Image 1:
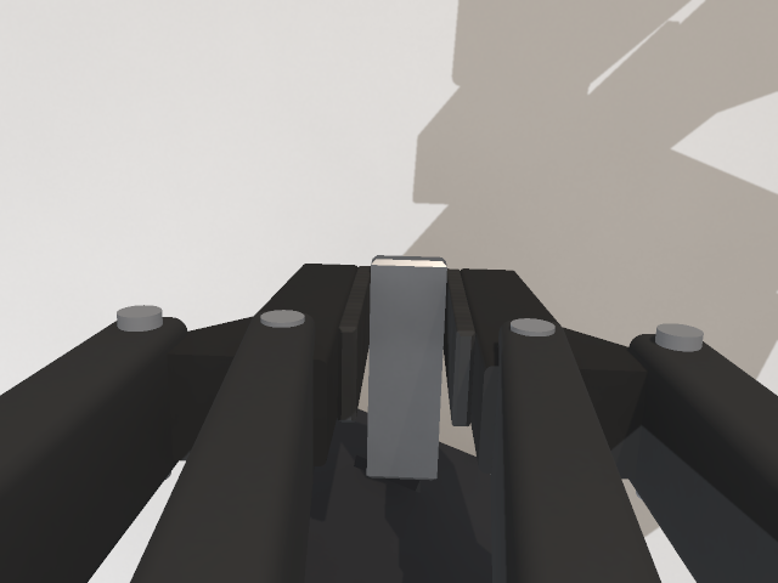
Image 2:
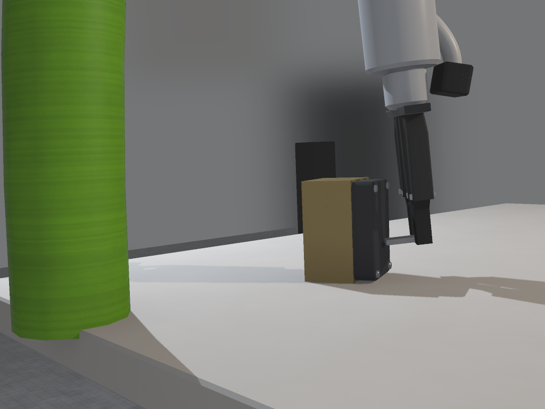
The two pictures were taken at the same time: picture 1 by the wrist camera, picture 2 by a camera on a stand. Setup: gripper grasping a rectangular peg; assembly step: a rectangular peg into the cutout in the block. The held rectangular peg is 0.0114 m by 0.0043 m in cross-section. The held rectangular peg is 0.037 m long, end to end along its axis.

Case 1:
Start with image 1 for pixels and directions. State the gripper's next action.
Swing the rectangular peg's rear end 20 deg right and 8 deg away from the camera, pivoting on its tip. Shift the rectangular peg 2.3 mm left and 2.5 mm away from the camera. Then guide it straight in.
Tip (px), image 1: [401, 474]
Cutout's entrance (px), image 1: [387, 473]
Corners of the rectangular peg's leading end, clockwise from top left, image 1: [372, 469], [431, 471], [432, 480], [371, 477]
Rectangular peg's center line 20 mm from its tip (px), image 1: [405, 361]
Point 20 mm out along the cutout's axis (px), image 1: [433, 369]
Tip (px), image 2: [385, 241]
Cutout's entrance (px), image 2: [383, 244]
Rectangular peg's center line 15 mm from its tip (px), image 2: [403, 239]
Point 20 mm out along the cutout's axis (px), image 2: [407, 245]
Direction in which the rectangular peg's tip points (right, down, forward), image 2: [-0.99, 0.12, 0.05]
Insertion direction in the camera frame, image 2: [-0.92, 0.00, 0.39]
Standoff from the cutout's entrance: 2.0 mm
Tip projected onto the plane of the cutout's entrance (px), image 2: [382, 241]
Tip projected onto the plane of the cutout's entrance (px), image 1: [397, 485]

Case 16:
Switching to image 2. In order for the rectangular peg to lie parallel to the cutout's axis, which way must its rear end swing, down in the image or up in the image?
Down
